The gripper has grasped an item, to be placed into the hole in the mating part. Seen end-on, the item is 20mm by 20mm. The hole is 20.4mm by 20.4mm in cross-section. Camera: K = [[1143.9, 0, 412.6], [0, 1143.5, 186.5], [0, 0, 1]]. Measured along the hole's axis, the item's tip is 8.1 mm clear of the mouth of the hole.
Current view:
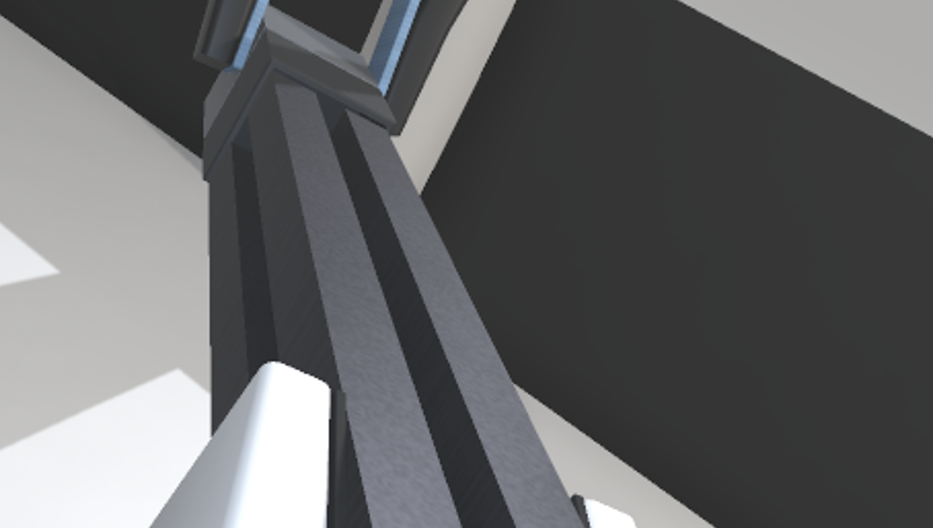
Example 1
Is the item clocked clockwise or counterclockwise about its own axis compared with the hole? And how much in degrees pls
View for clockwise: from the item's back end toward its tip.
0°
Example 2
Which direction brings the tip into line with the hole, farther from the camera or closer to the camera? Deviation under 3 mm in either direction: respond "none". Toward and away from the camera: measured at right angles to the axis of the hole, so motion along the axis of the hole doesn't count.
none
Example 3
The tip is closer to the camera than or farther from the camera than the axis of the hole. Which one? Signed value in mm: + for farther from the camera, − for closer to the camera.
-2.0
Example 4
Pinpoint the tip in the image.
(298, 156)
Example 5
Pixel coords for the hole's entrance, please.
(300, 151)
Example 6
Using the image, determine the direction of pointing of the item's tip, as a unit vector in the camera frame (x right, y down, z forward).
[-0.17, -0.34, 0.92]
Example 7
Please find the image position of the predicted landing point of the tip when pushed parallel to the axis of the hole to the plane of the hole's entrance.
(294, 140)
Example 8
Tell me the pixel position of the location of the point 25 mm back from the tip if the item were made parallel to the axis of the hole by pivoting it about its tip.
(310, 216)
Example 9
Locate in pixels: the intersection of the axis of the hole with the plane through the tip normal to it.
(303, 168)
